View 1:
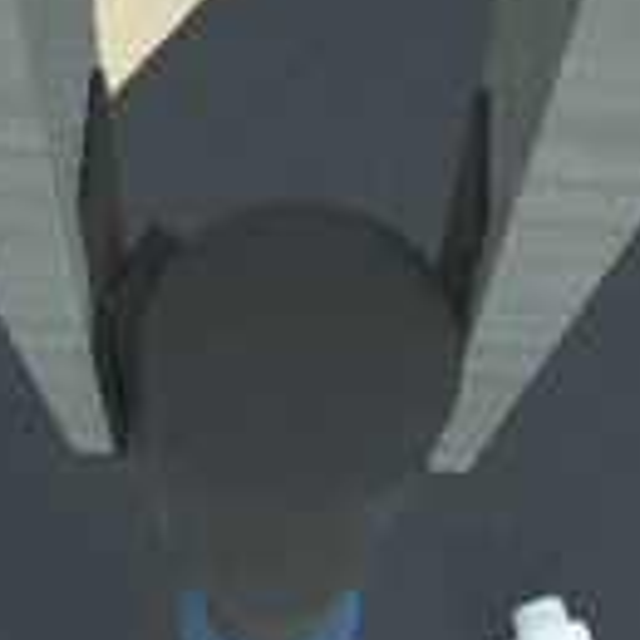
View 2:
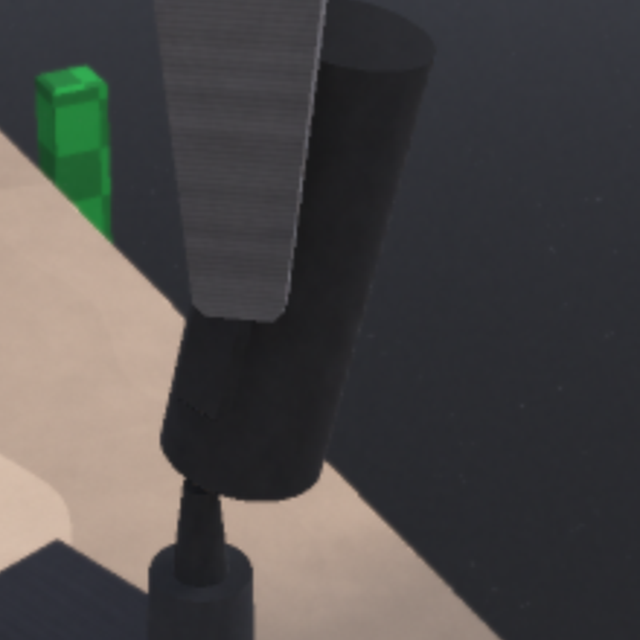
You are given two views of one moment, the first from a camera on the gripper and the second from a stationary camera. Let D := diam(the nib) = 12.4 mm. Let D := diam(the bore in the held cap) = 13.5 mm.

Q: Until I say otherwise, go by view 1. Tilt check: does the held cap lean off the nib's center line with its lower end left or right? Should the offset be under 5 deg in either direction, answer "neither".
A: neither
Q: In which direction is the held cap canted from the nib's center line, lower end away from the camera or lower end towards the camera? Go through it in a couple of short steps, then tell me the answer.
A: If it were straight, the held cap would be seen about 21° from end-on
It's seen about 10° from end-on
Its back end leans 21 - 10 = 11° towards the camera, so its lower end points away from the camera
So: Away
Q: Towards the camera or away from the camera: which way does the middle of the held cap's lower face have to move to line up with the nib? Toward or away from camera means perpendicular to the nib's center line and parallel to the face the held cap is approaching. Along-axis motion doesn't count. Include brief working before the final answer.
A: View 1: lower end at [271, 515], nib at [274, 487]
View 2: lower end at [240, 453], nib at [200, 484]
Let g be the gap along the axis, d the offset away from view 1's camera, and s the offset to the right in view 1
s ≈ -0.1 mm
In view 1 it looks -2.2 mm out along the axis: 0.38 g + 0.93 d = -2.2
In view 2 it looks 3.1 mm out along the axis: 0.82 g + 0.11 d + 0.56 s = 3.1
Solving: g = 4.4 mm, d = -4.2 mm
So: Away
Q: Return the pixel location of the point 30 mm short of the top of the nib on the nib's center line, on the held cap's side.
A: [285, 316]
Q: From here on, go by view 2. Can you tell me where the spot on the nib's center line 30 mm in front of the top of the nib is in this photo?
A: [200, 229]
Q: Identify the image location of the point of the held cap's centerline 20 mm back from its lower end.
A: [281, 288]
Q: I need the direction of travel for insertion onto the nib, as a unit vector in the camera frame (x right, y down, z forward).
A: [0.01, 0.87, 0.49]
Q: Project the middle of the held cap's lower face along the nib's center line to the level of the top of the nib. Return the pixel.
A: [240, 489]
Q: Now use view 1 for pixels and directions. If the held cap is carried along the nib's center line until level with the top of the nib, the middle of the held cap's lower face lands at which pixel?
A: [270, 535]
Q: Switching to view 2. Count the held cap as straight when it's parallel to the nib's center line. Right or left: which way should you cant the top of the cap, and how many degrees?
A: Left, 11 degrees
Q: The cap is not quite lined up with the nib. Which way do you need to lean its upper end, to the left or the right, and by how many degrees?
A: To the left, 11°
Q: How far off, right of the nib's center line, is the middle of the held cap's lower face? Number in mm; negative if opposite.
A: 4.1
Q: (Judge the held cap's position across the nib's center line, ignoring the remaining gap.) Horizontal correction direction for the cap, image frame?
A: left
